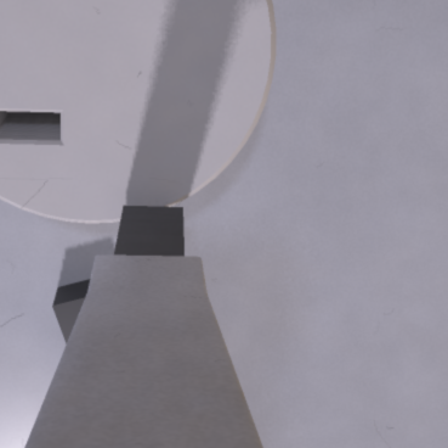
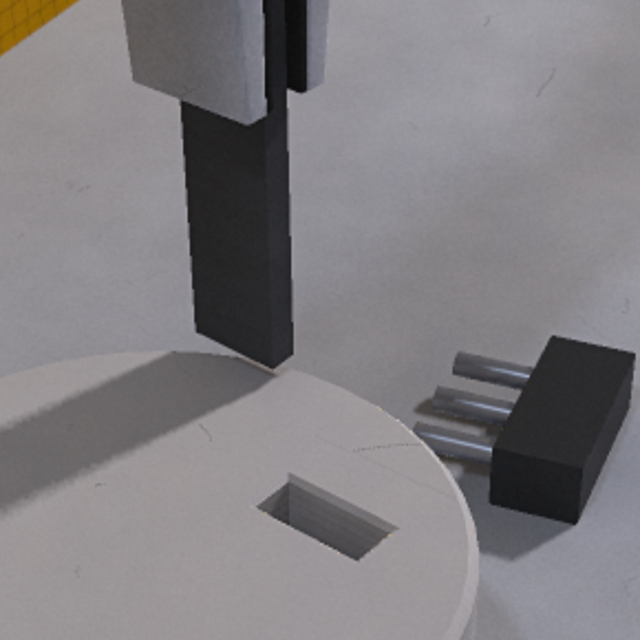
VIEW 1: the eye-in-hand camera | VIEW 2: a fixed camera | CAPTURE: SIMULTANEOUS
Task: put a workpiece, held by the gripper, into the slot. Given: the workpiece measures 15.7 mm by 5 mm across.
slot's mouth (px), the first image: (24, 126)
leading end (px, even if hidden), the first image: (153, 213)
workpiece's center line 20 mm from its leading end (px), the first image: (150, 243)
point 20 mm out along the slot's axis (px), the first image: (9, 151)
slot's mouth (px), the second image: (321, 515)
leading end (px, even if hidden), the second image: (244, 347)
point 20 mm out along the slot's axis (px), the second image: (321, 400)
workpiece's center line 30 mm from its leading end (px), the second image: (236, 181)
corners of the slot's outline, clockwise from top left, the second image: (254, 503), (288, 476), (390, 528), (357, 556)
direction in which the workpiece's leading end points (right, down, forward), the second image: [0.02, 0.77, 0.64]
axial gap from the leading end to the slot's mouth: 1.8 mm
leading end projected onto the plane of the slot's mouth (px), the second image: (244, 356)
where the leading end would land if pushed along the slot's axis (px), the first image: (153, 211)
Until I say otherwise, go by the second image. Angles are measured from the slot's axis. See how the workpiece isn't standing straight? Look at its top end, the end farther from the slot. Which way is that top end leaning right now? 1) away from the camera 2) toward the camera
2
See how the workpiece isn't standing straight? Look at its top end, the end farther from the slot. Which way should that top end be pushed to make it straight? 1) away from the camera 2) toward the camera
1
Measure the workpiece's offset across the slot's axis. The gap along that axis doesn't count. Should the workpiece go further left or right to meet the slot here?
right
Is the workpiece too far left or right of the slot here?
left
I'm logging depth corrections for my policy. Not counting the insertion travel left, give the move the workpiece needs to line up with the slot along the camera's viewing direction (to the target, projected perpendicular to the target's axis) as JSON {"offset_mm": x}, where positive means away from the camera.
{"offset_mm": -38.5}
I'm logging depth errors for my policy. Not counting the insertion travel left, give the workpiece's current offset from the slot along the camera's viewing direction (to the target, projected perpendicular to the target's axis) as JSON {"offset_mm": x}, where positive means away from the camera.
{"offset_mm": 38.5}
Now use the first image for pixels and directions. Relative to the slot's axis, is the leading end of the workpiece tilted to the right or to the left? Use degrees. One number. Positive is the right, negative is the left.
1
